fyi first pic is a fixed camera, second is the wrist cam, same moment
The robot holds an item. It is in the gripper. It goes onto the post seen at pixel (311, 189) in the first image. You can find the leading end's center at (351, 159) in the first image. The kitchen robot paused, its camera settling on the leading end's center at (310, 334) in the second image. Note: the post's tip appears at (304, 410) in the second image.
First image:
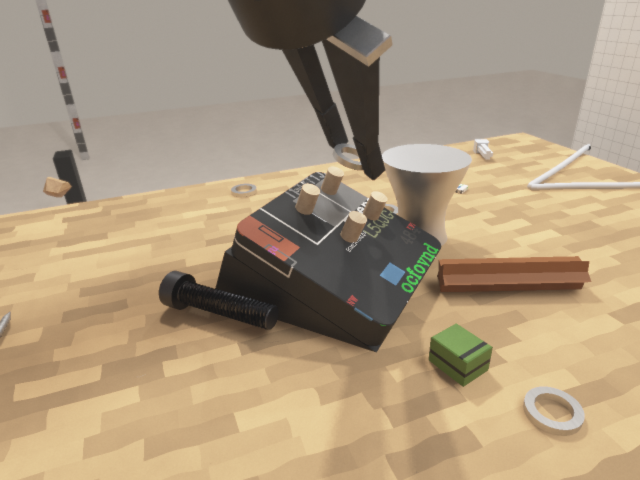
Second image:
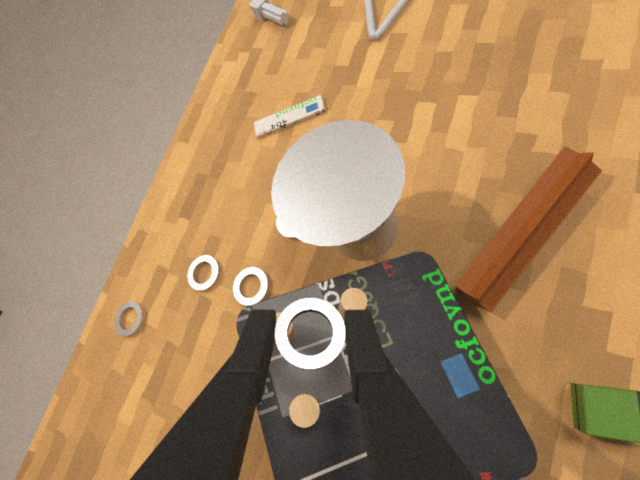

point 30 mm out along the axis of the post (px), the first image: (324, 151)
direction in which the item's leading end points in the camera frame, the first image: [-0.29, 0.75, 0.59]
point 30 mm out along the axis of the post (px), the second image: (303, 409)
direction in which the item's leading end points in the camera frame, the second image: [0.00, 0.43, 0.90]
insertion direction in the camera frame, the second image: [-0.02, 0.43, 0.90]
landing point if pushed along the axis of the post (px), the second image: (310, 343)
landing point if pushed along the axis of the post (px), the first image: (341, 184)
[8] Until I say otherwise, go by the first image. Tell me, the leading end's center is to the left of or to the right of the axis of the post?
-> right
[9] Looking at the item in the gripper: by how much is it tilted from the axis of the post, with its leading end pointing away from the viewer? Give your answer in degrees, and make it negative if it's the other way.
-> -1
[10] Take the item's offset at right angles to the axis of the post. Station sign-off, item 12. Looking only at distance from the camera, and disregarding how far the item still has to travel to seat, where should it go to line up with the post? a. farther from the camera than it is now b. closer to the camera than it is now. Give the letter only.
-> b
